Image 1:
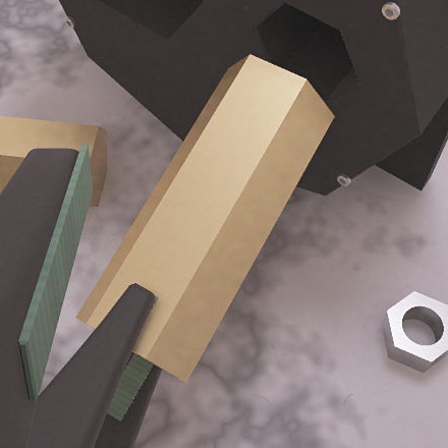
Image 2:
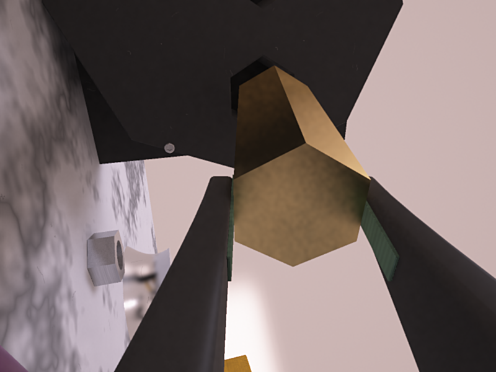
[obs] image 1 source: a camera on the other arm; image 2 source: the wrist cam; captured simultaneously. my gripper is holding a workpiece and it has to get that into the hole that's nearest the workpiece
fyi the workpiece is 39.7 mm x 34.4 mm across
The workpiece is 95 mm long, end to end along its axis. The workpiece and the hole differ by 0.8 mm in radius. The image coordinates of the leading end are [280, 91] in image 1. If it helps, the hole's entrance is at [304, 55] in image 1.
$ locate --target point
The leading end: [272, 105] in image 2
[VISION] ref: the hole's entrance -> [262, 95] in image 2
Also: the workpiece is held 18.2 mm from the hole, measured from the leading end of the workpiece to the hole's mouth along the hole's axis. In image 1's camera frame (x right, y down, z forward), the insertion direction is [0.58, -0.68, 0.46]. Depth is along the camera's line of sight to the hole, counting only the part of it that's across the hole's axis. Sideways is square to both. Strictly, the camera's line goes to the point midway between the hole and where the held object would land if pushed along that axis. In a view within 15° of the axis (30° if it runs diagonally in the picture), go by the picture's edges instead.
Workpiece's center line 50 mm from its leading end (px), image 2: [282, 144]
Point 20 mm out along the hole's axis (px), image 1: [272, 92]
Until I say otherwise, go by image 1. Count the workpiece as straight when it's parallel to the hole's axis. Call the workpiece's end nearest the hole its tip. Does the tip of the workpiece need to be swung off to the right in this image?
Yes.
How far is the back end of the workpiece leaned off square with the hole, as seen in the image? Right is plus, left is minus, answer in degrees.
10°
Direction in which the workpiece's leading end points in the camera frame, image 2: [-0.01, -0.51, 0.86]
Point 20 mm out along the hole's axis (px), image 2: [273, 102]
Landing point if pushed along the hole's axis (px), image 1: [309, 58]
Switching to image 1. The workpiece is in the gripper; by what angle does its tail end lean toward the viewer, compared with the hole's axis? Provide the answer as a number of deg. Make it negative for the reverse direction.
-12
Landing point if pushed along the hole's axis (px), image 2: [262, 99]
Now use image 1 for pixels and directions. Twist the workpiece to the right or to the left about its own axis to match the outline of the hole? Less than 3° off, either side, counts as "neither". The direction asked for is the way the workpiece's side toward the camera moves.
neither
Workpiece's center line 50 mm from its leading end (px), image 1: [205, 220]
